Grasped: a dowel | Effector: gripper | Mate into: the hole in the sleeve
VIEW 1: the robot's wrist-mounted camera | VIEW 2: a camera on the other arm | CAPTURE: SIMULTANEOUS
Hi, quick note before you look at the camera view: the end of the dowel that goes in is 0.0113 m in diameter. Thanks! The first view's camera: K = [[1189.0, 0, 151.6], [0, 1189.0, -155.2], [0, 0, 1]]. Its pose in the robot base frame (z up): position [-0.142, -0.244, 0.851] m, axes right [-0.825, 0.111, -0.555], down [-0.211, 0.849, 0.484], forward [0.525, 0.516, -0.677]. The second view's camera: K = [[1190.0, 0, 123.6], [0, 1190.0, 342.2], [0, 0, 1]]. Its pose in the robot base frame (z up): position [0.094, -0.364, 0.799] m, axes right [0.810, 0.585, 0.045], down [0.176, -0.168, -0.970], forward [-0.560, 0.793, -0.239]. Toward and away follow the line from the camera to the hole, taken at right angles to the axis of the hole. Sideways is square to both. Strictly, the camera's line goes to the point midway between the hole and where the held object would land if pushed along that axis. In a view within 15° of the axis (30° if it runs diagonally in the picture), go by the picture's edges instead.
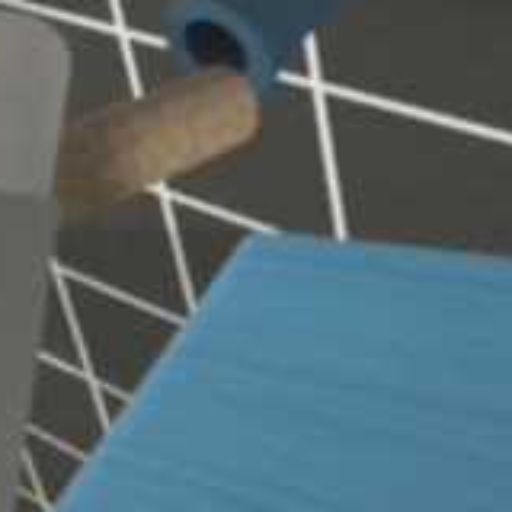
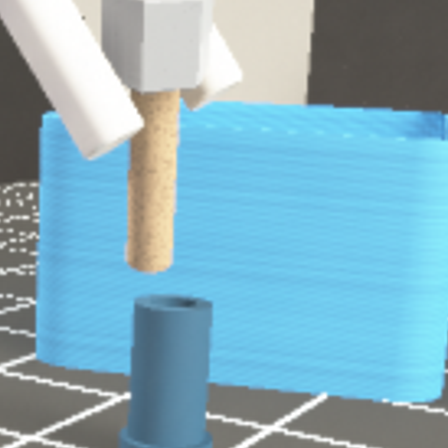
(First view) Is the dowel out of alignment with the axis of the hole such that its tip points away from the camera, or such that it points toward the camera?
Away
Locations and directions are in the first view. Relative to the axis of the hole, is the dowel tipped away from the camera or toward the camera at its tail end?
Toward
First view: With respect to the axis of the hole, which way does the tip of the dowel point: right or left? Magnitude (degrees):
Right, 20°
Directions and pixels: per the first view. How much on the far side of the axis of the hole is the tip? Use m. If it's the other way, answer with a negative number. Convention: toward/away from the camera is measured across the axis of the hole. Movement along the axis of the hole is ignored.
-0.0043
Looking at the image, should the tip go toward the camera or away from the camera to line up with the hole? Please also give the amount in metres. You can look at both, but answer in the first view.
Away, 0.0043 m
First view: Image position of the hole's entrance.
(215, 49)
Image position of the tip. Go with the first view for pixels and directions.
(227, 104)
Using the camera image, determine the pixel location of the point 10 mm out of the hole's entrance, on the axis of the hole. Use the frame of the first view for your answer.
(180, 90)
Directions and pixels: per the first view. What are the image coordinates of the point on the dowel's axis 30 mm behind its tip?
(68, 173)
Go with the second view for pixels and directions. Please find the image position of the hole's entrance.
(173, 302)
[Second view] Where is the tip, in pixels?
(149, 260)
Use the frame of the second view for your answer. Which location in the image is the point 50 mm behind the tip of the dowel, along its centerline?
(155, 69)
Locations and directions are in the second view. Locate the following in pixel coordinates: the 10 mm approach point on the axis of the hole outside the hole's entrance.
(175, 262)
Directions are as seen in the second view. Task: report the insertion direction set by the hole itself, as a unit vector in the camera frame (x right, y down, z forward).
[-0.05, 0.97, 0.24]
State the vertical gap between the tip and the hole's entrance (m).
0.0093 m
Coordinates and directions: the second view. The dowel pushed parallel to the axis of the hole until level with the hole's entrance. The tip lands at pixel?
(147, 297)
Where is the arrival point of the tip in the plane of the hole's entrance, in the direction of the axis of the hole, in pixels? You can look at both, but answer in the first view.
(259, 64)
